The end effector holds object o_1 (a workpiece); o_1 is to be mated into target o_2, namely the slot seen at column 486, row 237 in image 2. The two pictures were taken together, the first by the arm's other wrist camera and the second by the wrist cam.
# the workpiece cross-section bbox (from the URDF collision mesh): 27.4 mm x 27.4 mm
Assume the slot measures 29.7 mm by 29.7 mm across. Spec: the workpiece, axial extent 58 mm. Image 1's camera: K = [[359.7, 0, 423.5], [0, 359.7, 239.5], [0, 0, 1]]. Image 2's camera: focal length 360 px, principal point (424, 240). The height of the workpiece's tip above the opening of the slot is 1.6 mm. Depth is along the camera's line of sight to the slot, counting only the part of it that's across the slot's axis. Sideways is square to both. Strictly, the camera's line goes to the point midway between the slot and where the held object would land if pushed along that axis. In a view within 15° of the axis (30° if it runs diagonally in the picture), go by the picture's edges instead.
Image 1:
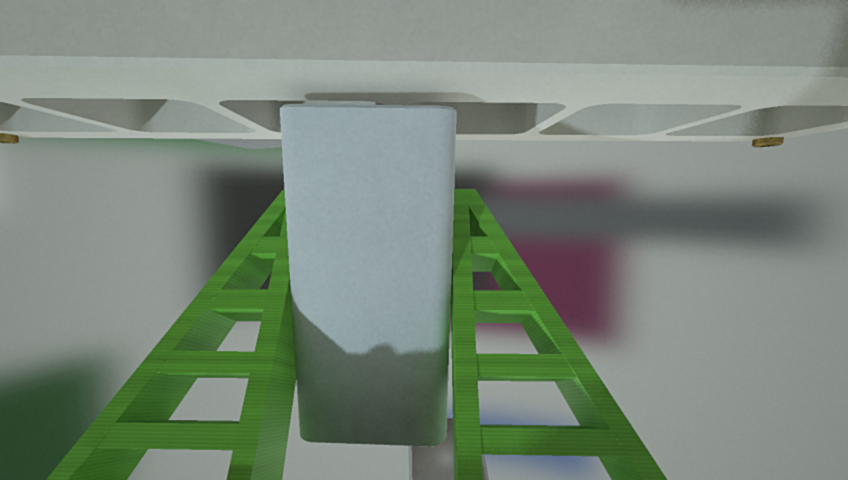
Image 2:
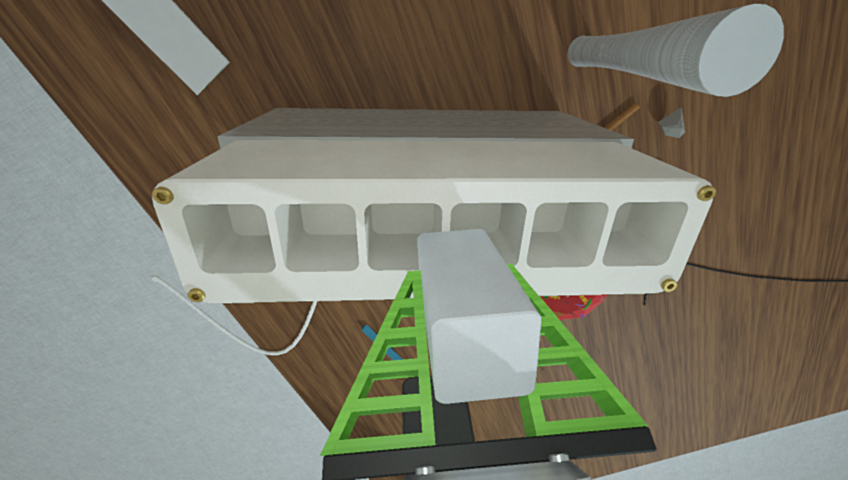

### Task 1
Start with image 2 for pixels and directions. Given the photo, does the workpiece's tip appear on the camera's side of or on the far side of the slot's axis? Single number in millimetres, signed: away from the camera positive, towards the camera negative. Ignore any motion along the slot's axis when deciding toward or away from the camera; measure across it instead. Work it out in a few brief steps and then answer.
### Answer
Image 2: tip at (452, 262), slot at (486, 237)
Image 1: tip at (378, 117), slot at (319, 120)
Let g be the gap along the axis, d the offset away from image 2's camera, and s the offset to the right in image 2
s ≈ -16.1 mm
In image 2 it looks 3.4 mm out along the axis: 0.51 g + 0.86 d + 0.09 s = 3.4
In image 1 it looks -1.2 mm out along the axis: 0.98 g - 0.17 d + 0.12 s = -1.2
Solving: g = 1.6 mm, d = 4.7 mm
So: 4.7
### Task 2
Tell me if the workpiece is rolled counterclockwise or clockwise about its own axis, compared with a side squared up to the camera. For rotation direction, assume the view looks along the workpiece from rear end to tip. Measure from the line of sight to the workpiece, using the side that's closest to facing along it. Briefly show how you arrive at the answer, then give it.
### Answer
Across its tip, its midline runs from (420, 264) to (484, 259)
Square to the camera, that would run from (421, 272) to (483, 251)
So it's rolled about 16° clockwise
So: clockwise
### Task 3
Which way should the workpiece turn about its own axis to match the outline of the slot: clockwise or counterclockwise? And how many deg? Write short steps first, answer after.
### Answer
Across its tip, its midline runs from (420, 264) to (484, 259)
Matched to the slot, that would run from (419, 262) to (484, 261)
So it's rolled about 4° counterclockwise
So: clockwise, 4°
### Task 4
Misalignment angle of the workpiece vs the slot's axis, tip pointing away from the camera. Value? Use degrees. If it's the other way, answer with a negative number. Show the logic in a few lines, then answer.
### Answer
If it were straight, the workpiece would be seen about 32° from end-on
It's seen about 27° from end-on
Its rear end leans 32 - 27 = 5° towards the camera, so its tip points away from the camera
So: 5
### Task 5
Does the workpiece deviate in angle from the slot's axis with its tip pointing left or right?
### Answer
left
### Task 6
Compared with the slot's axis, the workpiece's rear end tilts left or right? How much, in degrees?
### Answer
right, 3°
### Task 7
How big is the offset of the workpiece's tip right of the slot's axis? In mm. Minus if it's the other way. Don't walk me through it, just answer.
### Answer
-16.1
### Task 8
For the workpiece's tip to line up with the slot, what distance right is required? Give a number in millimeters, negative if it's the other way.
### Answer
16.1
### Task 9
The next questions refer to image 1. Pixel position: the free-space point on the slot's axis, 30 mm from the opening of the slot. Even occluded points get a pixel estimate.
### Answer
(324, 260)
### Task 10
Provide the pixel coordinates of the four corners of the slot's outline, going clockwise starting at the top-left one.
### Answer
(208, 99), (386, 101), (393, 134), (274, 133)
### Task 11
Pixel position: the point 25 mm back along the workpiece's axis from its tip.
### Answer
(380, 249)
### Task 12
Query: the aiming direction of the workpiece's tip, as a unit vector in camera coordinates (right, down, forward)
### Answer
[0.01, -0.98, -0.20]
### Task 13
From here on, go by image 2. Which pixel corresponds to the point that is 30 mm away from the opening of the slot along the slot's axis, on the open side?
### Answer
(506, 279)
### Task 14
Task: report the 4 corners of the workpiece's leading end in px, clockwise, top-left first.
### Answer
(418, 234), (484, 229), (484, 287), (421, 293)
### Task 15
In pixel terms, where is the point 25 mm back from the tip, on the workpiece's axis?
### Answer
(463, 293)
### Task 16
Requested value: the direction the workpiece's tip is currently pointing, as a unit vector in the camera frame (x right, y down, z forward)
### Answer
[-0.08, -0.38, 0.92]
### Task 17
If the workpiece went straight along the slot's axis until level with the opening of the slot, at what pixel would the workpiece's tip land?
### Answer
(451, 260)
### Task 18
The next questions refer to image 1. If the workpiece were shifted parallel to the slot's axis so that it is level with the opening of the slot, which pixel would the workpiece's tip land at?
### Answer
(378, 108)
